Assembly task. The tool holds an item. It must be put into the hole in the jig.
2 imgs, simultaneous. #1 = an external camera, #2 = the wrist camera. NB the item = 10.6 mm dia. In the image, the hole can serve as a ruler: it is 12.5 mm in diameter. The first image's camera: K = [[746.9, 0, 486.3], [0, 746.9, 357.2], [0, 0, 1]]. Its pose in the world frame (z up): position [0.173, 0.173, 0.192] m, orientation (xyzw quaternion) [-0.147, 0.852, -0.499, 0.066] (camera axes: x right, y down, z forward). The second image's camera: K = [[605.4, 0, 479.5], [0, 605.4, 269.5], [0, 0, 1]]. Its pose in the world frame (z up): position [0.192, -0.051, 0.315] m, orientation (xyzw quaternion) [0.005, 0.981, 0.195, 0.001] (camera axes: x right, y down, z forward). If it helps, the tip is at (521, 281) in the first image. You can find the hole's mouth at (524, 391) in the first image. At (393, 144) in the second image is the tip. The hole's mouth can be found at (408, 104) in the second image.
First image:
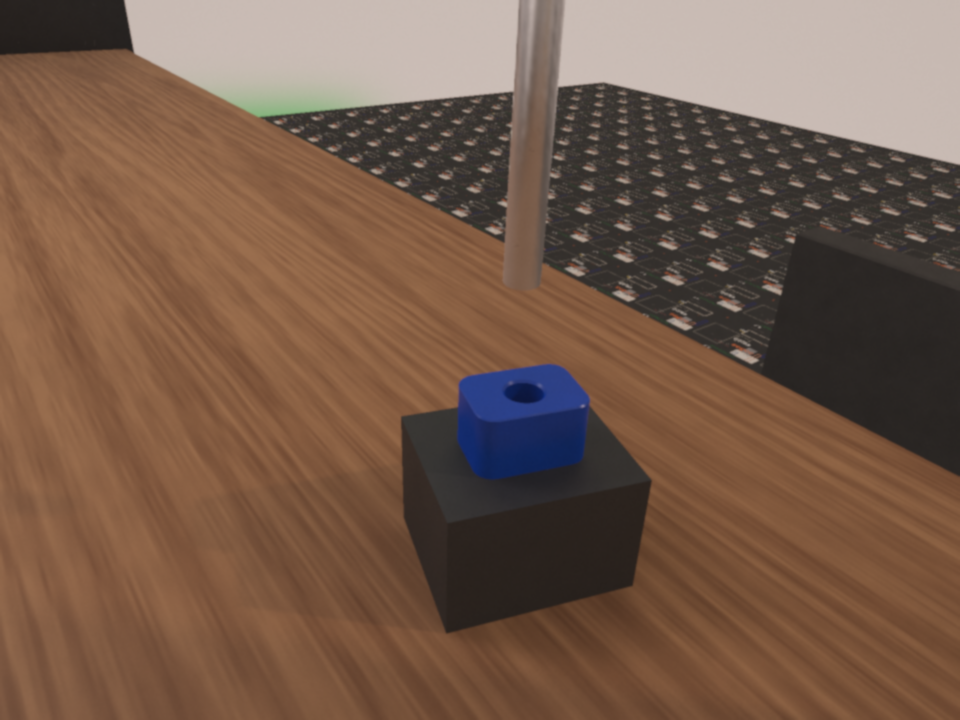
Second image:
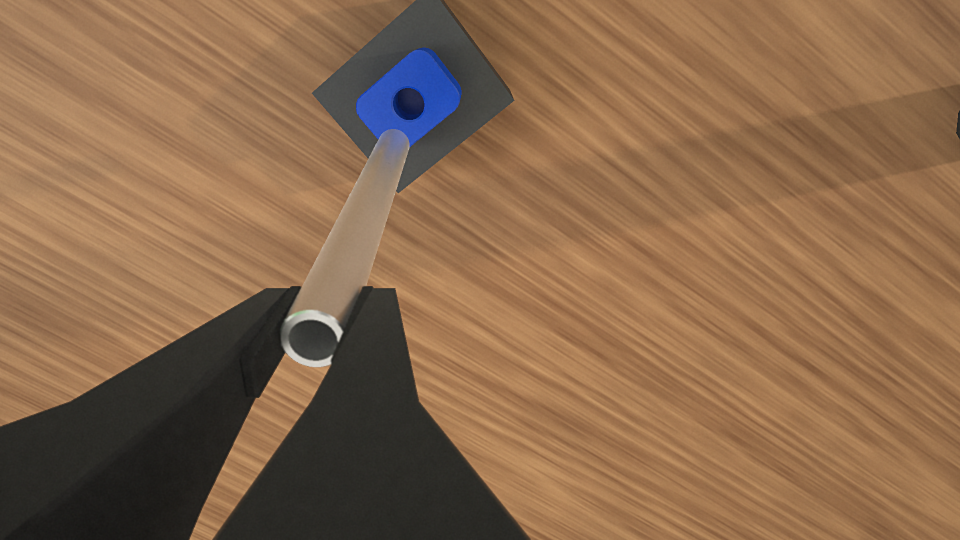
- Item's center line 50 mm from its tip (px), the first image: (535, 97)
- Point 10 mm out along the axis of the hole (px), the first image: (526, 363)
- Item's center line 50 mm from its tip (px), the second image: (374, 191)
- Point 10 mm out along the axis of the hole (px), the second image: (405, 107)
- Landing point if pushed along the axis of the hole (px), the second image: (407, 125)
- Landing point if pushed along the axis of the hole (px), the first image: (514, 403)
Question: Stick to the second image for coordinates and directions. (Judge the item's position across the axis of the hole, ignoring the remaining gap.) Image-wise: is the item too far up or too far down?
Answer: Too far down
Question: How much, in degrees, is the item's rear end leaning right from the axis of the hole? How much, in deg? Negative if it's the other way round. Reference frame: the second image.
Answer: 1.5
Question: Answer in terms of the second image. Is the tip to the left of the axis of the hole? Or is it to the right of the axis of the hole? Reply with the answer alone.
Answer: Left
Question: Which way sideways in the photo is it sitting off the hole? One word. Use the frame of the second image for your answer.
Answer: left
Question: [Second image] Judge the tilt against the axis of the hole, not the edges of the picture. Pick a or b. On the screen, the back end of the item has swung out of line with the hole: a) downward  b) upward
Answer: a
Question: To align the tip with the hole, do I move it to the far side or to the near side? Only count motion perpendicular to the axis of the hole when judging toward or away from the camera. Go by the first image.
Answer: Far side
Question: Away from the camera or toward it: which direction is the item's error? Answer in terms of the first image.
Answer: Toward the camera.
